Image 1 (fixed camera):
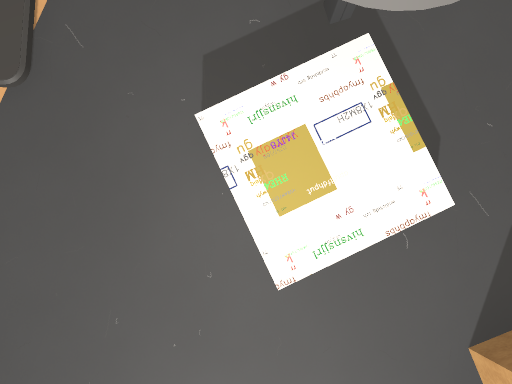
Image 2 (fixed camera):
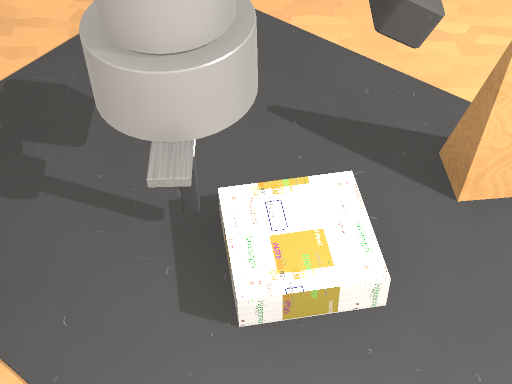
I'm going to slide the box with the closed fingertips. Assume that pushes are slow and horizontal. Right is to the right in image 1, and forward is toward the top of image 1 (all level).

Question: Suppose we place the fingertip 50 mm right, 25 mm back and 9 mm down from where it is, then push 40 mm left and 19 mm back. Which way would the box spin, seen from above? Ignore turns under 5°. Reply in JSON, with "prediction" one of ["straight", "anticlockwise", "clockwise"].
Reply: {"prediction": "anticlockwise"}
